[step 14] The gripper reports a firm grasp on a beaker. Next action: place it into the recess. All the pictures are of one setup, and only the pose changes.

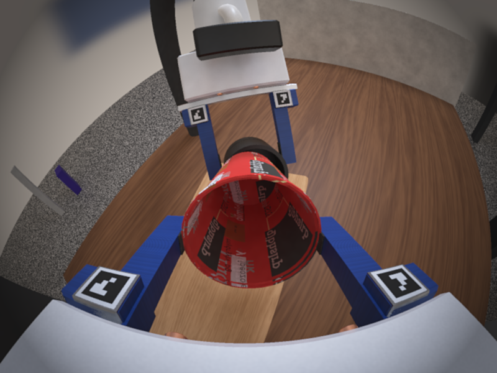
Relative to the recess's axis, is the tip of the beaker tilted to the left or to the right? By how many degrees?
4.6 deg right
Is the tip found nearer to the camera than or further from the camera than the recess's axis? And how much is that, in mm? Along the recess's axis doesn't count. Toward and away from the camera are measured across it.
3.7 mm nearer
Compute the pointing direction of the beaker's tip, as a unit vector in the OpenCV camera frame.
[-0.02, -0.37, 0.93]

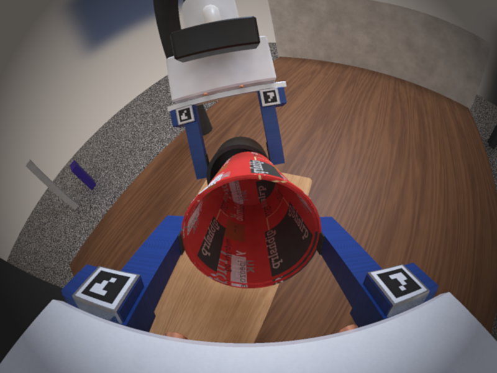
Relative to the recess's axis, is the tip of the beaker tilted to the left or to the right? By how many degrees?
0.0 deg
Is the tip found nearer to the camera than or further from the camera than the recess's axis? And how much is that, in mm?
0.3 mm nearer
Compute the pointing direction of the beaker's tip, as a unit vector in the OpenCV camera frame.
[-0.02, -0.37, 0.93]

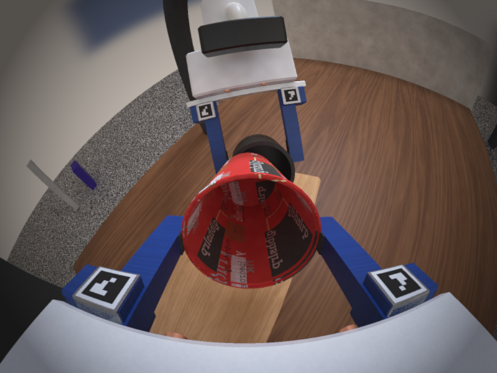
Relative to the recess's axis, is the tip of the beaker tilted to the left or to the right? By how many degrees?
0.2 deg left
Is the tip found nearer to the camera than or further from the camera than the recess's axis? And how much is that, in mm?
1.0 mm further
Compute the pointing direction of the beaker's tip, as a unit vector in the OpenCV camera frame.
[-0.02, -0.35, 0.93]

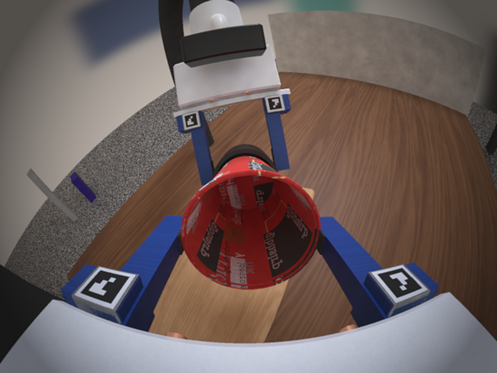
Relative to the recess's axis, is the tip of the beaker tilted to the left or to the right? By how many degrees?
1.2 deg left
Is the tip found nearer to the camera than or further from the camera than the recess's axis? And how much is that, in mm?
0.1 mm further
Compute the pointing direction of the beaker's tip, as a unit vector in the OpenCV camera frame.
[-0.04, -0.31, 0.95]

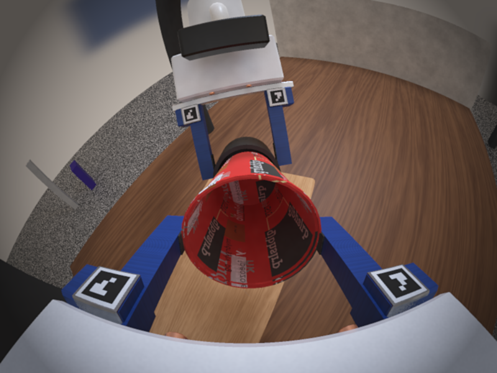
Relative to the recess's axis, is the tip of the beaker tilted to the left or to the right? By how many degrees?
0.0 deg
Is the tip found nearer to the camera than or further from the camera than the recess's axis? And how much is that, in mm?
0.0 mm
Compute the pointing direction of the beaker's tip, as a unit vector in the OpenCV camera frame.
[-0.02, -0.37, 0.93]

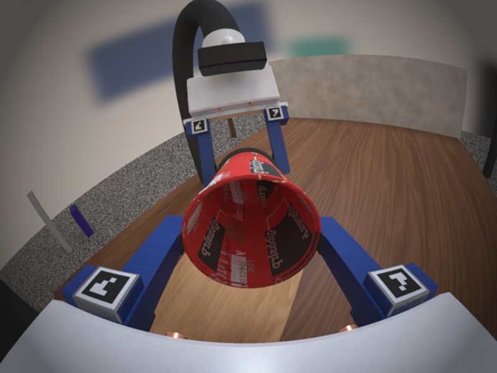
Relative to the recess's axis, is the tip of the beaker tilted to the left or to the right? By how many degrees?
0.0 deg
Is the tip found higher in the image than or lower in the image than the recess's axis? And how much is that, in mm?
0.1 mm higher
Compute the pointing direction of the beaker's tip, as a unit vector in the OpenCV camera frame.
[-0.02, -0.37, 0.93]
